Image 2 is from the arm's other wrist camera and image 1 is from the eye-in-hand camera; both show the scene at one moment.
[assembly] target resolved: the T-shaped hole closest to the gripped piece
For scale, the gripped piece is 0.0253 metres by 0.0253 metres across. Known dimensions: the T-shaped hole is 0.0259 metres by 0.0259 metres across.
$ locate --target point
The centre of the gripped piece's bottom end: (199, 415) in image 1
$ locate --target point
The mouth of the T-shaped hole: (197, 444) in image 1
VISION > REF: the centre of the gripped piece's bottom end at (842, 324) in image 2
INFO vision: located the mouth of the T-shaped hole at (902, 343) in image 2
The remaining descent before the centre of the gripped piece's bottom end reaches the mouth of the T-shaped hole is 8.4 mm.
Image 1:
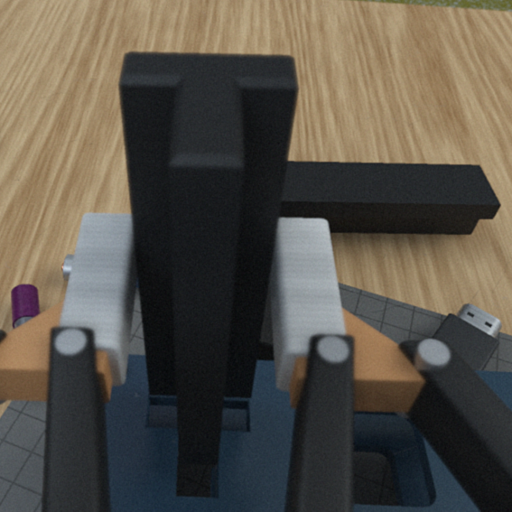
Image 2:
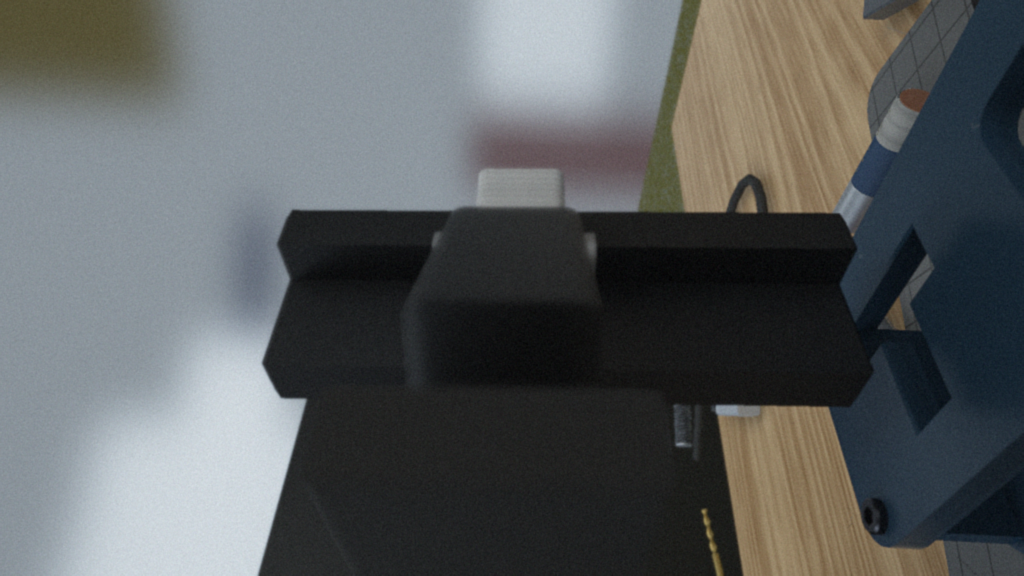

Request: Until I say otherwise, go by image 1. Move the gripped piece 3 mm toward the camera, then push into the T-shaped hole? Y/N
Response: Yes. It's already straight, so go ahead.
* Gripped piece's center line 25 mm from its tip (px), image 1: (201, 360)
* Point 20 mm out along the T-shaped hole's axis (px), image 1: (201, 404)
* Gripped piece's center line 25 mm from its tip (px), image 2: (685, 322)
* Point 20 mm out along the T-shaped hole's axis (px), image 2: (774, 337)
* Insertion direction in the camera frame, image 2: [1.00, 0.05, -0.02]
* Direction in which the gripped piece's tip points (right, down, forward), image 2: [1.00, 0.01, -0.03]
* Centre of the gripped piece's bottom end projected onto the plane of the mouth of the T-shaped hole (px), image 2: (895, 327)
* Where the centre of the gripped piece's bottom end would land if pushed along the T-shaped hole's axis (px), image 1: (198, 431)
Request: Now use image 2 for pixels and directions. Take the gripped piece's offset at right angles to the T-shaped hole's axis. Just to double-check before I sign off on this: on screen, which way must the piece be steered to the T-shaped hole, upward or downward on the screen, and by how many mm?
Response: Downward, 3 mm
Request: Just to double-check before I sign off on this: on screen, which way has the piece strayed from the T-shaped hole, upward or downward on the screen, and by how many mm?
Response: Upward, 3 mm
